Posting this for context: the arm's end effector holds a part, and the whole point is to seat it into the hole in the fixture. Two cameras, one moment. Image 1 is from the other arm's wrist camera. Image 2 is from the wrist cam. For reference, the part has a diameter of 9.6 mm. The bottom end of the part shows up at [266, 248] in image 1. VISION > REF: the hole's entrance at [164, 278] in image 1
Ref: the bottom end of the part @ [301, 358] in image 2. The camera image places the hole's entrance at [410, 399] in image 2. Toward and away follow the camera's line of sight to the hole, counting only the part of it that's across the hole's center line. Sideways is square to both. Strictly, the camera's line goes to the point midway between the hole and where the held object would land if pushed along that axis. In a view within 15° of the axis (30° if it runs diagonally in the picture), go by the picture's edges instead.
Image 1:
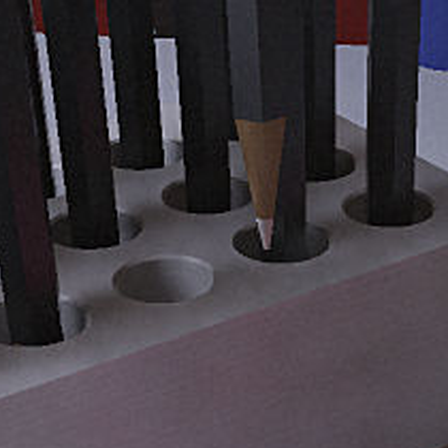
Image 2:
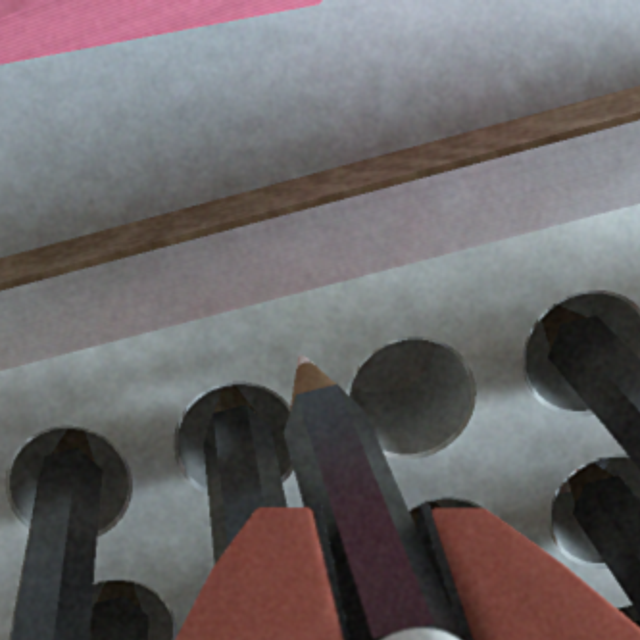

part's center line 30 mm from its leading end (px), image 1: [257, 64]
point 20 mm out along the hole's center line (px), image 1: [154, 163]
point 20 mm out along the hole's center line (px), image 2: [438, 455]
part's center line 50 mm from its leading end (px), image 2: [360, 523]
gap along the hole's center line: 0.62 cm
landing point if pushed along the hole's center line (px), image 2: [297, 343]
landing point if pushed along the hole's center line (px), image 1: [267, 283]

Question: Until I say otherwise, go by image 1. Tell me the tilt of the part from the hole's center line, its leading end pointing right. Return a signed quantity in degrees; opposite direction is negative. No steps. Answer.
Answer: 0.8

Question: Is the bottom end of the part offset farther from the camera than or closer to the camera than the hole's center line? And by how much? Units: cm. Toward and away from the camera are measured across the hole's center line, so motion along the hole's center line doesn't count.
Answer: closer, 0.32 cm

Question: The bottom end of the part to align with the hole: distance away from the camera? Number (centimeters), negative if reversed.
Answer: 0.32

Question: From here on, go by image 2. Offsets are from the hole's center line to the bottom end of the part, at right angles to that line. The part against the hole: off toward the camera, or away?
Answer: toward the camera
